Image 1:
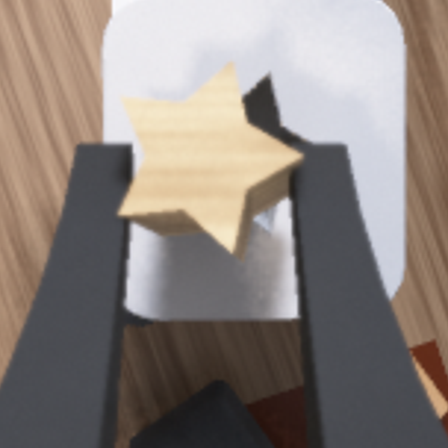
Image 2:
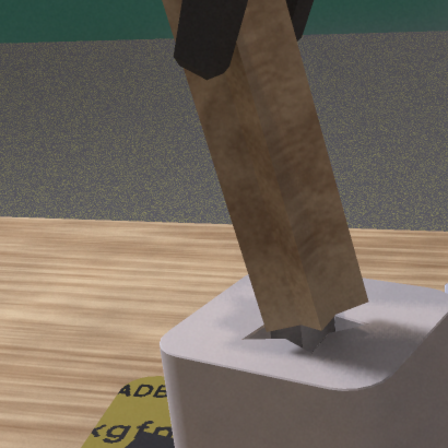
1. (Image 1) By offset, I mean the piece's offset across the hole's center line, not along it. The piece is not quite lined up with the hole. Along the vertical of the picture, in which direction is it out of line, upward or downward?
Downward

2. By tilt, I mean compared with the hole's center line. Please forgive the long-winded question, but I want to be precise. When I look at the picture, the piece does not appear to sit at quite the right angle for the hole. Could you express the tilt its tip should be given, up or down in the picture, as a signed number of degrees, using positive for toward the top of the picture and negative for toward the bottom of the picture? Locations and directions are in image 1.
+12°

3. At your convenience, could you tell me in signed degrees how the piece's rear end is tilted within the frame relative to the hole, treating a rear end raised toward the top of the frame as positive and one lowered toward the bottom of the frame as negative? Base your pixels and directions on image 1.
+12°

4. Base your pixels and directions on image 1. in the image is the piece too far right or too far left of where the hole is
too far left

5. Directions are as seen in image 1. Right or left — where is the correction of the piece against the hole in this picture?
Right

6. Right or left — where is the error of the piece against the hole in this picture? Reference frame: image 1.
Left

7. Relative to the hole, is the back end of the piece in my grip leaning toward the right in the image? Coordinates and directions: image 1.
No

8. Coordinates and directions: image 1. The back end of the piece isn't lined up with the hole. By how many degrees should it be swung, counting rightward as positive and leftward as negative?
+2°
